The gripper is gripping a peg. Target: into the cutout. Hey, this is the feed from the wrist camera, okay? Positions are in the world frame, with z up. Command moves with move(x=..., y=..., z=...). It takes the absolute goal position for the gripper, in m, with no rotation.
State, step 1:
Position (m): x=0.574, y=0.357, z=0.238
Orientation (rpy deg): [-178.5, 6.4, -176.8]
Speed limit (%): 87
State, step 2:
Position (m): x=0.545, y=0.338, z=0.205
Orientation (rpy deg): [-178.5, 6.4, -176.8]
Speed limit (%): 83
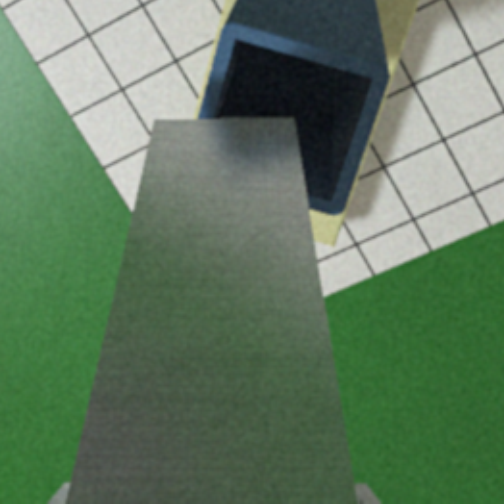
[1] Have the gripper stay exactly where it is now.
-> move(x=0.545, y=0.338, z=0.205)
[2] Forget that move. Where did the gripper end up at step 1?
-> x=0.574, y=0.357, z=0.238
